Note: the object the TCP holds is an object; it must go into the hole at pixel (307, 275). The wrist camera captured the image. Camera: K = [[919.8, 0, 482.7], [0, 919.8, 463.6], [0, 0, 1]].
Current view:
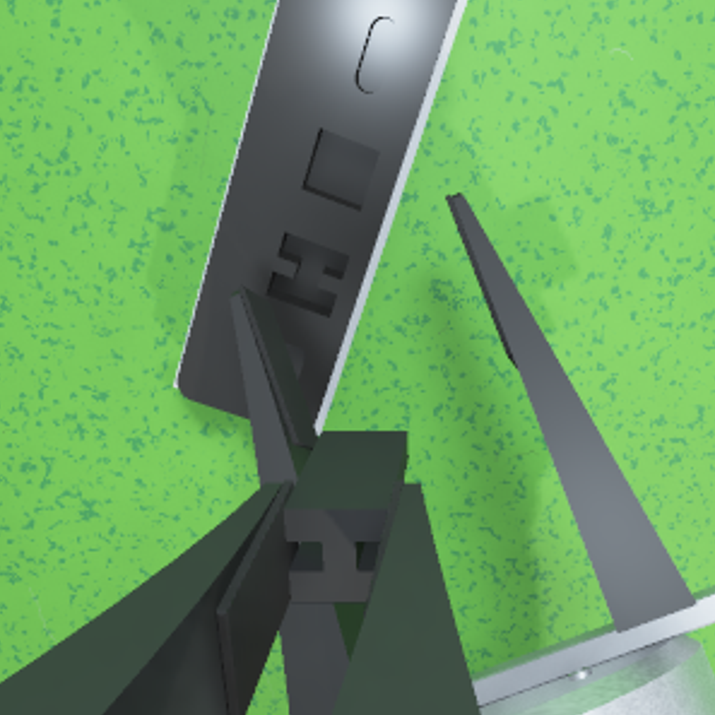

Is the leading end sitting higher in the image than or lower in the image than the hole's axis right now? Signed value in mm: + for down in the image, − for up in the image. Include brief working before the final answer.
Leading end at (366, 470), hole at (307, 275)
Gap along the axis ≈ 76.1 mm
Pushed straight in, it lands at (387, 355)
Its miss has a component of 80.7 px down in the image
Scale that way ≈ 3.83 px/mm
Offset = 80.7 / 3.83 = 21.1 mm
Answer: +21.1
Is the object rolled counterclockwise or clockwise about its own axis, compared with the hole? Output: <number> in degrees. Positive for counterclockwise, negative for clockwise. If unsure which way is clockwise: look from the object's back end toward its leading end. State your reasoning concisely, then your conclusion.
Across its leading end, its midline runs from (324, 470) to (409, 470)
Matched to the hole, that would run from (326, 456) to (406, 484)
So it's rolled about 21° counterclockwise
Answer: +21
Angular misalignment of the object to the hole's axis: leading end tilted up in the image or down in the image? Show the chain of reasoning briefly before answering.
Leading end at (366, 470)
30 mm back along its center line: (344, 541)
If it were straight, that would be at (353, 546)
The difference has a component of 4.8 px up in the image
At about 5.7 px/mm, that's 4.8 / 5.7 = 0.8 mm
Its back end leans asin(0.8 / 30) = 2° that way, so its leading end points down in the image
Answer: down
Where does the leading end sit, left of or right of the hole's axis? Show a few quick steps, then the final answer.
Leading end at (366, 470), hole at (307, 275)
Gap along the axis ≈ 76.1 mm
Pushed straight in, it lands at (387, 355)
Its miss has a component of 74.7 px right
Scale that way ≈ 3.91 px/mm
Offset = 74.7 / 3.91 = 19.1 mm
Answer: right
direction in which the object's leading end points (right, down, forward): [0.00, -0.36, 0.93]
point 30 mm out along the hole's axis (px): (290, 302)
